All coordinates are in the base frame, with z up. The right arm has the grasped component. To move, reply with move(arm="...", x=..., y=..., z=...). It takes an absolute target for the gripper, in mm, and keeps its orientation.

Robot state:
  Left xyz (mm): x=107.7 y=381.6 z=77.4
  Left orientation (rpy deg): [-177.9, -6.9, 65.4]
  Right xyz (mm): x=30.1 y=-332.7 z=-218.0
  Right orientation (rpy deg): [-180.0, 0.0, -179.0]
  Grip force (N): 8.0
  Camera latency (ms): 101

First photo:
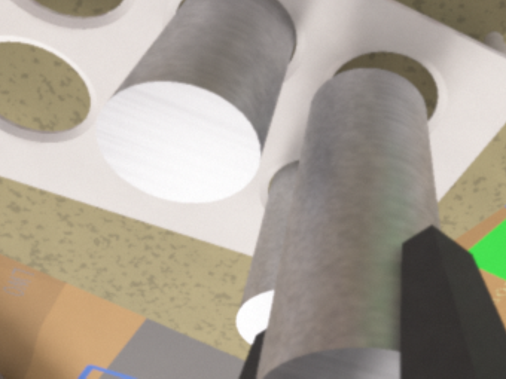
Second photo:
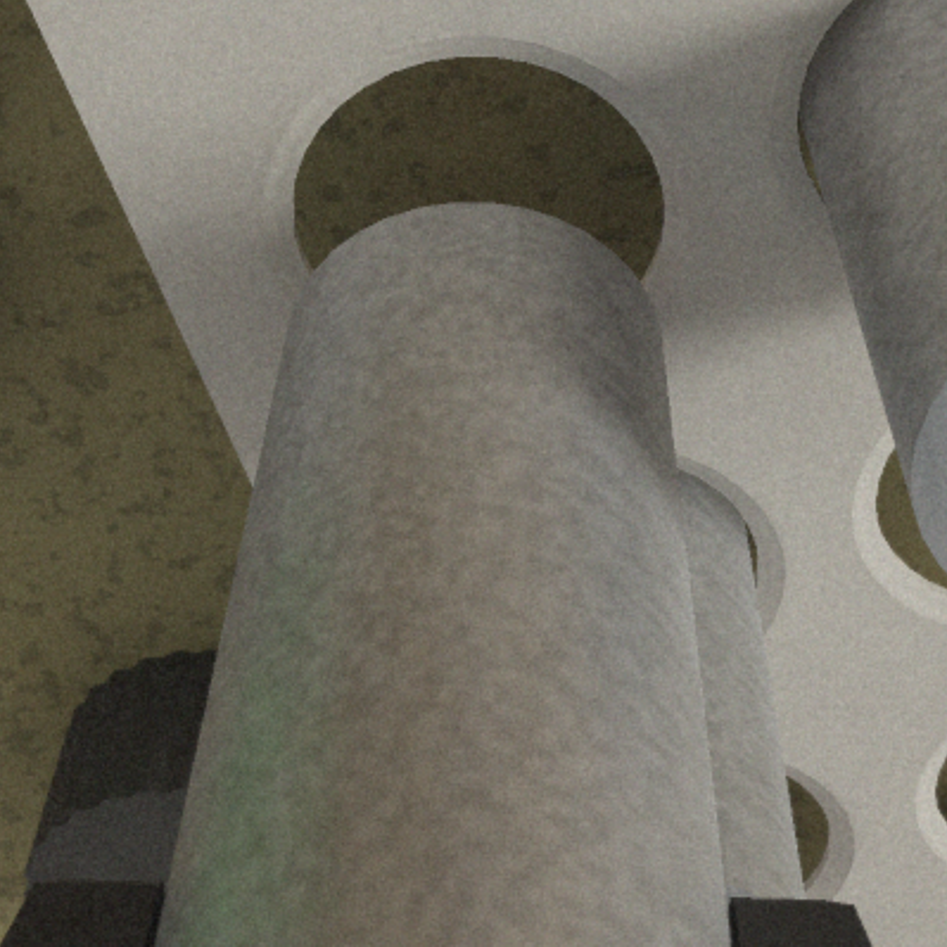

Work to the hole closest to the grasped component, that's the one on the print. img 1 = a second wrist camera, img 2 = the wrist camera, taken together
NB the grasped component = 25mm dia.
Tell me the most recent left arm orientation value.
[-177.9, -6.9, 65.4]
